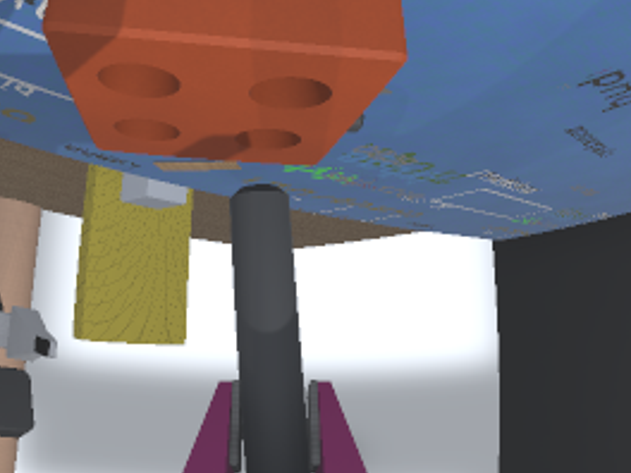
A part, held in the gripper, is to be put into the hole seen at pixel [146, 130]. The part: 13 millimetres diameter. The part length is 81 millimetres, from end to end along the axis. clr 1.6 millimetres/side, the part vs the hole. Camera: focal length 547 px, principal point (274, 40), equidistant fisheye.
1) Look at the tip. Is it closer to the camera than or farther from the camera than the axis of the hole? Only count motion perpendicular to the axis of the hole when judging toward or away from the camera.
closer
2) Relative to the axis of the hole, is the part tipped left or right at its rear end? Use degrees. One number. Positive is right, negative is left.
4
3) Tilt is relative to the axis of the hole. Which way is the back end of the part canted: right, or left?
It's canted right.
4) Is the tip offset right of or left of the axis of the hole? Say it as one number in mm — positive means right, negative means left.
26.4
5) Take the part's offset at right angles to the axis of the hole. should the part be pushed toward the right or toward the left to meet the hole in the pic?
toward the left
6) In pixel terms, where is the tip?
(258, 189)
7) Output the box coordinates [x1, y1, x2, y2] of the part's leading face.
[238, 184, 278, 194]
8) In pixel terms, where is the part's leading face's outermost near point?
(261, 184)
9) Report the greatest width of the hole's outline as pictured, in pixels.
67 px
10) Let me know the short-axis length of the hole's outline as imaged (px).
21 px
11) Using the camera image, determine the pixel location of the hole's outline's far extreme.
(149, 140)
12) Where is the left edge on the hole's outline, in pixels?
(113, 127)
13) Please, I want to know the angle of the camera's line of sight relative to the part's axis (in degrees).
75 degrees
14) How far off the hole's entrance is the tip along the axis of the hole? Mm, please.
14.4 mm
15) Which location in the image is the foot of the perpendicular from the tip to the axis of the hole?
(141, 188)
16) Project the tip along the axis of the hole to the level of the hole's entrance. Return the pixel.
(260, 127)
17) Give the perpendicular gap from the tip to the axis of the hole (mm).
27.6 mm
